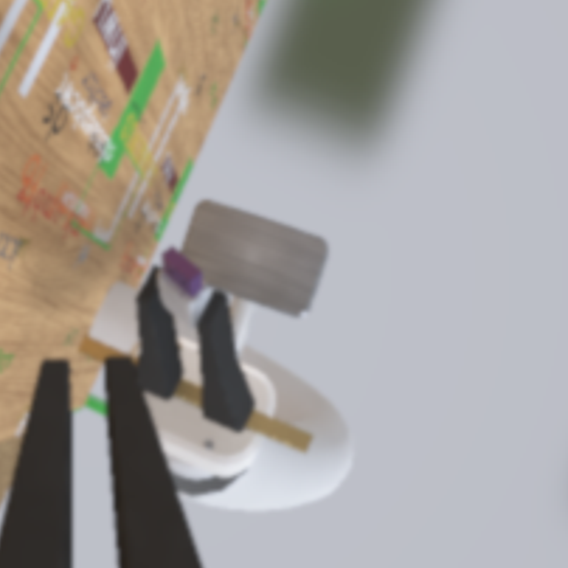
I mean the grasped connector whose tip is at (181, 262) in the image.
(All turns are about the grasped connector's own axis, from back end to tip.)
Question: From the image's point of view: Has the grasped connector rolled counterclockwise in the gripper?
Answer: no
